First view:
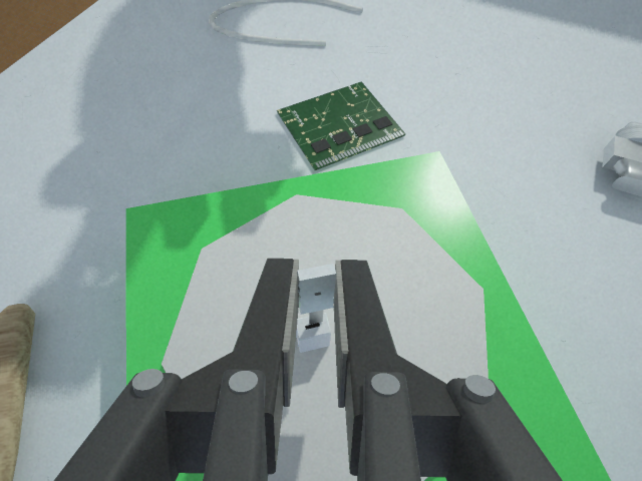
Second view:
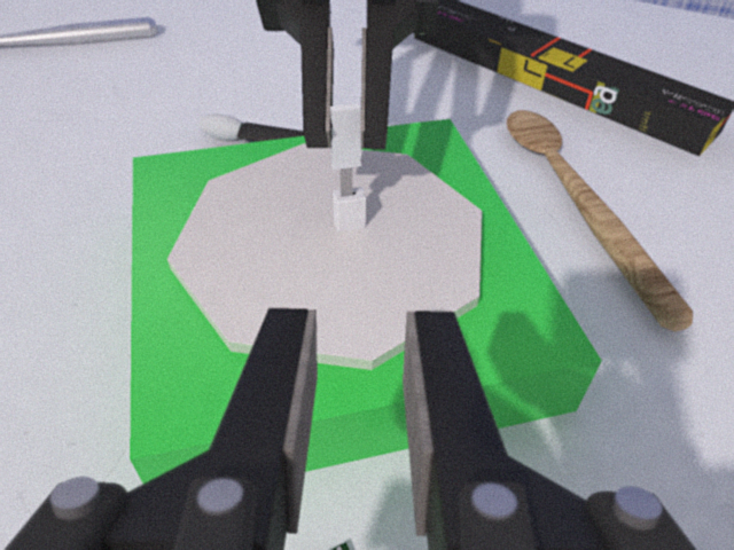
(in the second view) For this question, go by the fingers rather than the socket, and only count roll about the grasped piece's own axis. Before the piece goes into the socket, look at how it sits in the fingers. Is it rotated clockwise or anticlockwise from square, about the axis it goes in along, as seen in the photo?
It's rotated anticlockwise from square.
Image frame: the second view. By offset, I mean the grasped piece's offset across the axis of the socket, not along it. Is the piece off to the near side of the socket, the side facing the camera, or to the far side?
near
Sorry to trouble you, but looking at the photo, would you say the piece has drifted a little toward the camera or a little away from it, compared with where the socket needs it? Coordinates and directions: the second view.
toward
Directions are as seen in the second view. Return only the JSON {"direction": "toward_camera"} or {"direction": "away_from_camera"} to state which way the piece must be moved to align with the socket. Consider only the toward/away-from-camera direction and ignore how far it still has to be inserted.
{"direction": "away_from_camera"}
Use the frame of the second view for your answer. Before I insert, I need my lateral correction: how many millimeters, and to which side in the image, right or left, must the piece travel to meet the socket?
1.1 mm, right
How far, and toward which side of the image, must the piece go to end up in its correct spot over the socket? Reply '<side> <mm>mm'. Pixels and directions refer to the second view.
right 1.1mm
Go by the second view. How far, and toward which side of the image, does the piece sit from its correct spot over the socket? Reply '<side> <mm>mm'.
left 1.1mm
